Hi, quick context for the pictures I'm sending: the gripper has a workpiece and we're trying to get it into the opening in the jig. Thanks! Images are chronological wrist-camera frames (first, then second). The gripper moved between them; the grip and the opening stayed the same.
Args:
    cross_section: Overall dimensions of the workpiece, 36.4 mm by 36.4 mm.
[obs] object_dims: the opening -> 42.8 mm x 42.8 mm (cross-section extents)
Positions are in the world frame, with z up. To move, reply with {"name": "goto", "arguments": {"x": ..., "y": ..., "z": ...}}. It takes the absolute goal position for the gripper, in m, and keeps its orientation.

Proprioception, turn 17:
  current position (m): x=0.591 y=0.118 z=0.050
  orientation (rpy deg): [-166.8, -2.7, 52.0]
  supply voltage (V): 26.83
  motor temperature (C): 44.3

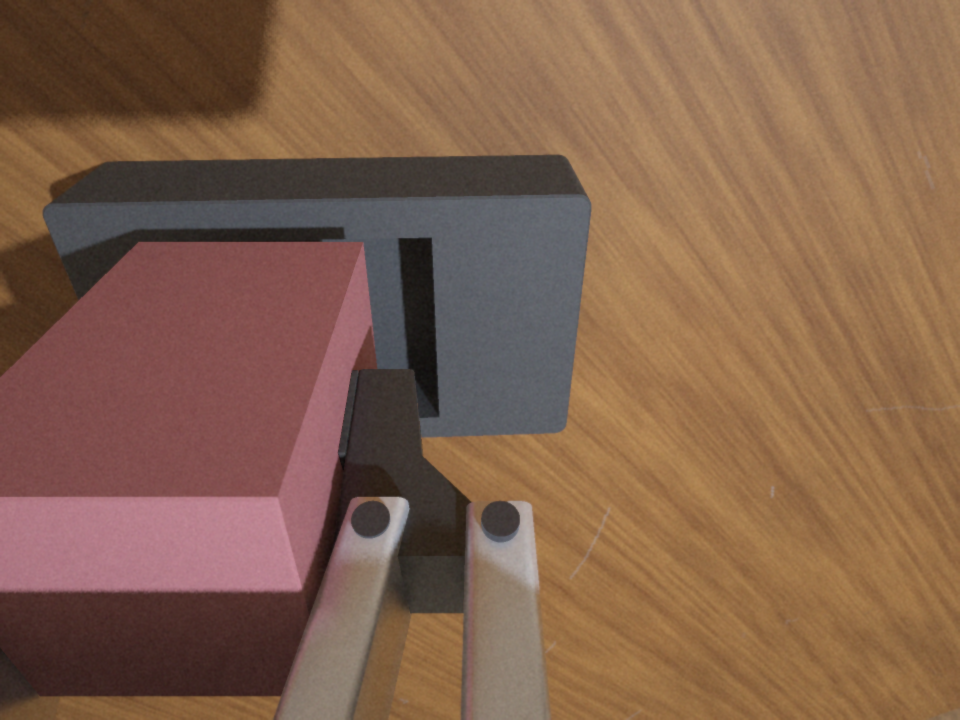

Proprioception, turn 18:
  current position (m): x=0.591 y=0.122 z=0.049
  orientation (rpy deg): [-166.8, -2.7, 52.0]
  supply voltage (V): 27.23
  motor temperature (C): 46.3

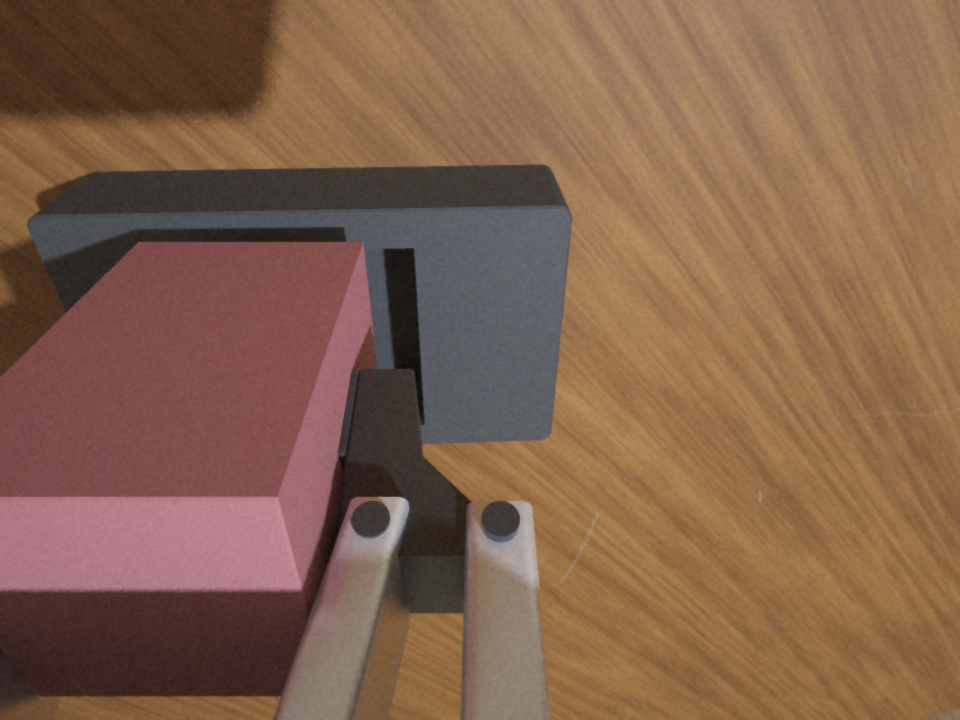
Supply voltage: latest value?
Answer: 27.23 V
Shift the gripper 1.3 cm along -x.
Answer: {"name": "goto", "arguments": {"x": 0.578, "y": 0.122, "z": 0.049}}
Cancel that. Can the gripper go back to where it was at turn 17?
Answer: {"name": "goto", "arguments": {"x": 0.591, "y": 0.118, "z": 0.050}}
